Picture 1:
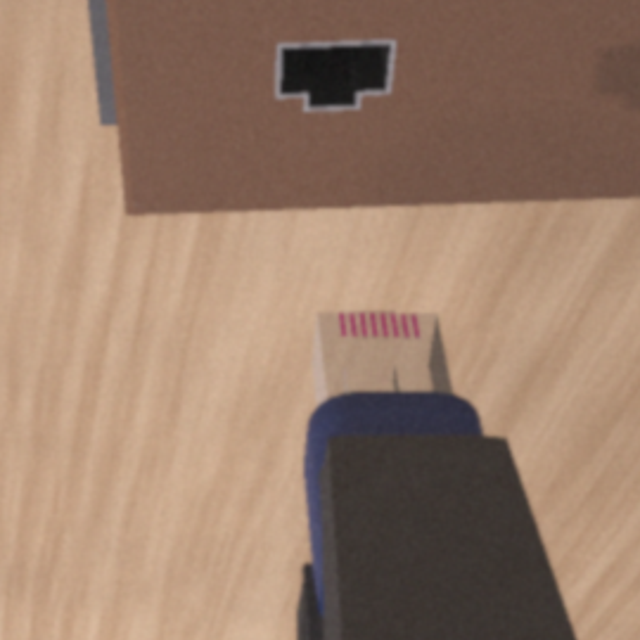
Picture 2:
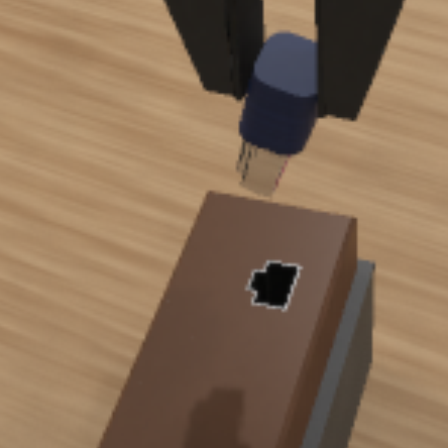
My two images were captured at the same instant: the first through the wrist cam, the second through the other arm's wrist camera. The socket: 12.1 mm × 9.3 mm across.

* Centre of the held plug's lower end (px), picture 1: (373, 336)
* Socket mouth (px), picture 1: (334, 69)
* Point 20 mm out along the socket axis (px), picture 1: (348, 202)
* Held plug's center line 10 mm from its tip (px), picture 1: (383, 405)
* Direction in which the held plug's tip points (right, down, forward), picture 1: [0.01, -0.67, 0.74]
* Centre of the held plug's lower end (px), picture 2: (264, 173)
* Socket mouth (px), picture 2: (276, 284)
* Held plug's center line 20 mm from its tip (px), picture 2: (282, 107)
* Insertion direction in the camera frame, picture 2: [0.06, 0.66, 0.75]
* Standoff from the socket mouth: 37.2 mm
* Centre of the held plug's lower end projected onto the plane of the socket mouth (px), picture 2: (272, 288)
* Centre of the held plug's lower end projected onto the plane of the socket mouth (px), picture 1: (344, 73)
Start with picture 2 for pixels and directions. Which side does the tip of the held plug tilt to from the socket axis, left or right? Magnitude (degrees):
12° left
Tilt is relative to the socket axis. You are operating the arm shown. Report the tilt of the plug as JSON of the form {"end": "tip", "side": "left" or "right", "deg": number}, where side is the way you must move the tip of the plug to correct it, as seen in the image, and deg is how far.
{"end": "tip", "side": "right", "deg": 12}
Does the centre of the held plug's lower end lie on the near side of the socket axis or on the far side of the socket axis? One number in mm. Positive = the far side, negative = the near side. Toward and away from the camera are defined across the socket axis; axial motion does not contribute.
-0.9
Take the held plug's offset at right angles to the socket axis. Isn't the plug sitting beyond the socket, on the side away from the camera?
No
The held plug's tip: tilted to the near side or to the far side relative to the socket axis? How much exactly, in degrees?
4° to the far side
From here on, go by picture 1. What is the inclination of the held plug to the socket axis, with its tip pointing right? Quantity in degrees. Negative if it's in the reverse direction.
-2
